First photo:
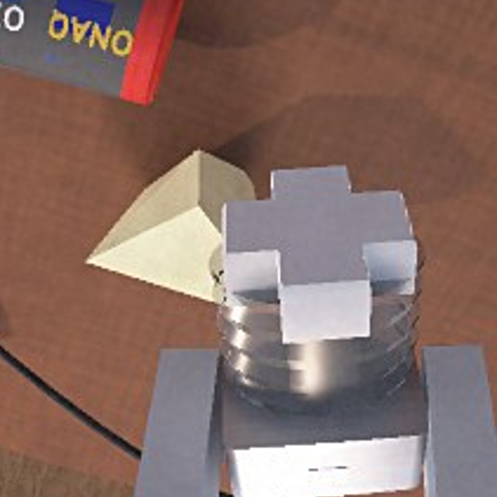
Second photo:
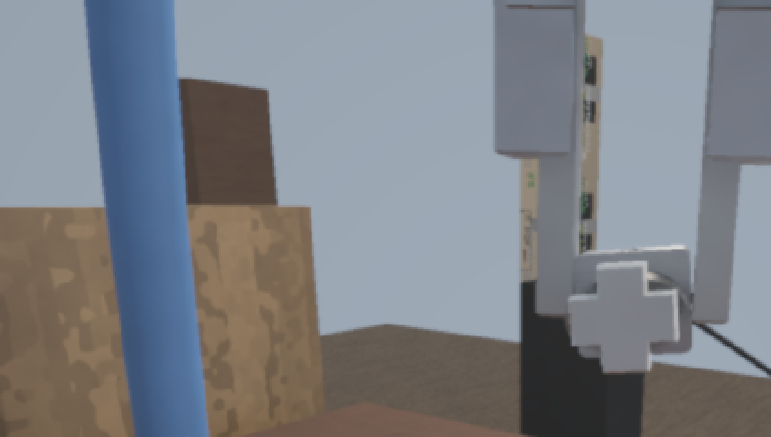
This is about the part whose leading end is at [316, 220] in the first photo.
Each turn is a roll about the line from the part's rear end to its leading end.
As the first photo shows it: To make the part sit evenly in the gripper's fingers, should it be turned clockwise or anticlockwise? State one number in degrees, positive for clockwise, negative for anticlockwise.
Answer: +6

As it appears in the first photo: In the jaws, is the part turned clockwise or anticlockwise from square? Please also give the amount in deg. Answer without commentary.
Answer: anticlockwise, 6°
